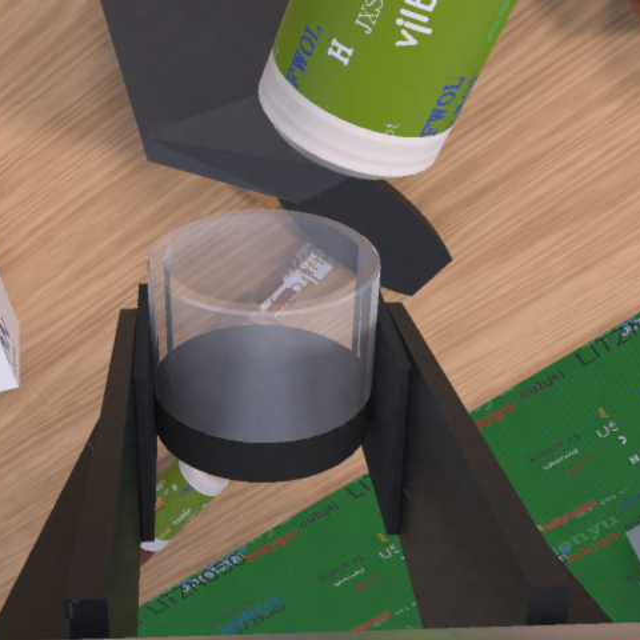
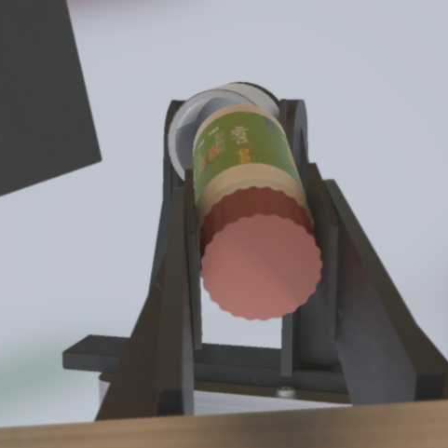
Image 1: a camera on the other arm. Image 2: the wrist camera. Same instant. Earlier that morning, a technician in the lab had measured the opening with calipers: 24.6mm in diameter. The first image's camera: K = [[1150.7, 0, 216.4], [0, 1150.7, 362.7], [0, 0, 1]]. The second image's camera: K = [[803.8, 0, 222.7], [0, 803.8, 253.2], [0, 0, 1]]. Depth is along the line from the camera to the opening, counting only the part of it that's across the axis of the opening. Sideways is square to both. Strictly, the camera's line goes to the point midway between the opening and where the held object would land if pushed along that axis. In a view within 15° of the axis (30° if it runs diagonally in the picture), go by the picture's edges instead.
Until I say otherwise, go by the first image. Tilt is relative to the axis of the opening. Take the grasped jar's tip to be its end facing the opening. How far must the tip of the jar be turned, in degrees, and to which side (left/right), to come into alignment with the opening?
18 degrees, right

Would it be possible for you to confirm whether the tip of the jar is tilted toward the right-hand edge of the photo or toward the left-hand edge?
It is tilted toward the left-hand edge.

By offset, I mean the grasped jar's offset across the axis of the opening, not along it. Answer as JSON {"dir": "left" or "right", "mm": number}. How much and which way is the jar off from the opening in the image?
{"dir": "right", "mm": 9}

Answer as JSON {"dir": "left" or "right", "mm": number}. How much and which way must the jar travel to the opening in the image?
{"dir": "left", "mm": 9}

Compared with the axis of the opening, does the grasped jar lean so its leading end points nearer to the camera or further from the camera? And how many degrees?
11° further

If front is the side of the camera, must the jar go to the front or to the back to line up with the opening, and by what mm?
To the front, 3 mm.

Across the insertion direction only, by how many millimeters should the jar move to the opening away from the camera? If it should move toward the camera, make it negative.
-3 mm
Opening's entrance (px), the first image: (263, 256)
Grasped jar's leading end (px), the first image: (342, 131)
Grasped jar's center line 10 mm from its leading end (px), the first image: (375, 57)
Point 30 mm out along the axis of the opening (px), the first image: (266, 11)
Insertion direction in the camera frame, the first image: [0.01, 0.85, 0.53]
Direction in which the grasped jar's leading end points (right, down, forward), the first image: [-0.29, 0.69, 0.66]
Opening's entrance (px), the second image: (219, 144)
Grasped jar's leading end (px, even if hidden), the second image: (239, 146)
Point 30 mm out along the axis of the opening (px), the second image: (184, 164)
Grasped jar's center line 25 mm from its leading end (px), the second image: (247, 187)
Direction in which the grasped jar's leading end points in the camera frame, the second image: [-0.04, -0.47, 0.88]
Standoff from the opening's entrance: 15 mm
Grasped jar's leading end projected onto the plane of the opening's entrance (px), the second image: (254, 137)
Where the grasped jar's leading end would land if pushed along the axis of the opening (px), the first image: (337, 247)

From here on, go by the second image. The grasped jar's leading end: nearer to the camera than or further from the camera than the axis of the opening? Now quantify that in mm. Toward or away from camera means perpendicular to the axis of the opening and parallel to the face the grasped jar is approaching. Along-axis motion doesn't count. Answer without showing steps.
9 mm nearer

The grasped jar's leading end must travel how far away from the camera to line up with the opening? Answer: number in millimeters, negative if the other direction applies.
+9
